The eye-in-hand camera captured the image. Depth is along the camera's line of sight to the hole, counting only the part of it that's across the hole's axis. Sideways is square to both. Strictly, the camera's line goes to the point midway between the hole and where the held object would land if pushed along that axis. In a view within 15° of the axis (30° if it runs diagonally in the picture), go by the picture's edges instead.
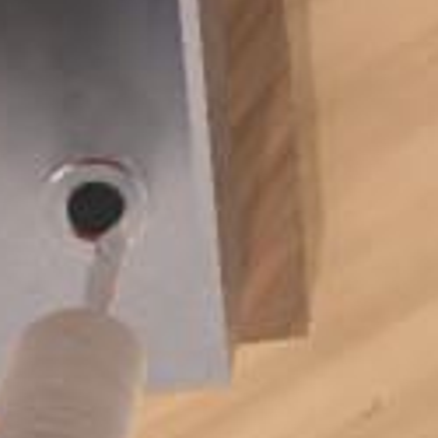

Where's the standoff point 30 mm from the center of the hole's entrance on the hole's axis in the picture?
(43, 341)

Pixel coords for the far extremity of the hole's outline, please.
(85, 235)

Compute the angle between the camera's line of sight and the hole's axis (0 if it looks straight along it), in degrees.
22°

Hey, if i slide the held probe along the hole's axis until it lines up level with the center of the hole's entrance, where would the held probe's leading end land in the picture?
(123, 209)

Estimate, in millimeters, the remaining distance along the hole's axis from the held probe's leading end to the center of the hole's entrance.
4.1 mm

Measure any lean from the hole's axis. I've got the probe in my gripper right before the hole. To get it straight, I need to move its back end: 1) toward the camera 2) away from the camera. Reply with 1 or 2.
1

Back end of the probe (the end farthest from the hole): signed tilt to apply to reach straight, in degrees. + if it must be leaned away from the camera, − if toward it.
-5°

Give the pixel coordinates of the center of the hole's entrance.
(94, 210)

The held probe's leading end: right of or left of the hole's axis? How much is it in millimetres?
right, 2.7 mm

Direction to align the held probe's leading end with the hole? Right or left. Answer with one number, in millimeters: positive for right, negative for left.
-2.7

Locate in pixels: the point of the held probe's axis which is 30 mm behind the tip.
(70, 392)

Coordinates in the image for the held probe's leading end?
(118, 224)
